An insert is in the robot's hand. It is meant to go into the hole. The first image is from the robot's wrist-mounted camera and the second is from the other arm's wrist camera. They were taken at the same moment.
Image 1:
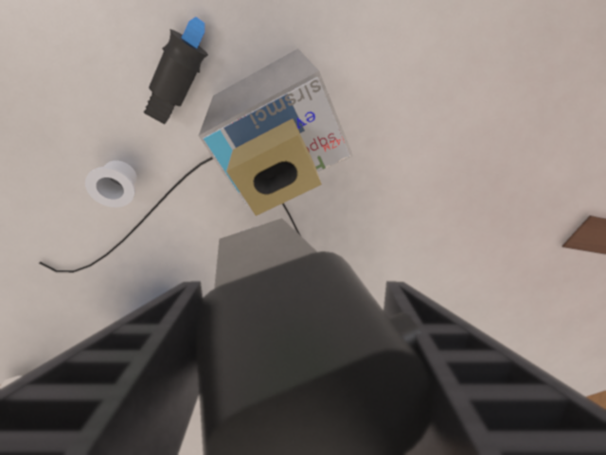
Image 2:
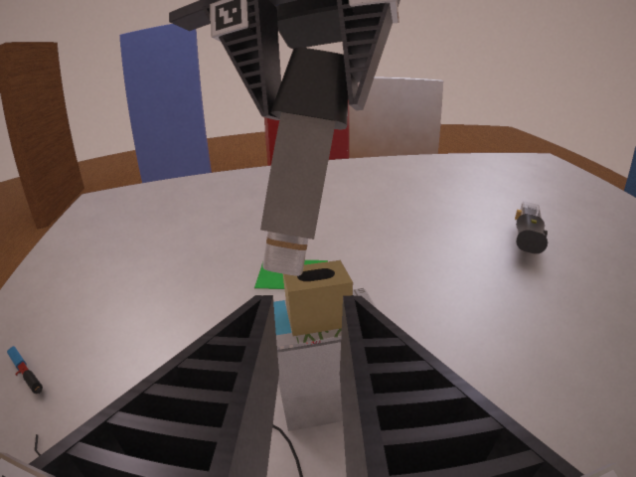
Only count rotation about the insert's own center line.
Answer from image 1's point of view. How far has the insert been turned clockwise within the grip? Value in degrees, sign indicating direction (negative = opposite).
-16
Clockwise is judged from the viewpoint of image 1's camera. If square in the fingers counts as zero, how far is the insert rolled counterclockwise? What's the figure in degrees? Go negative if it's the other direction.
16
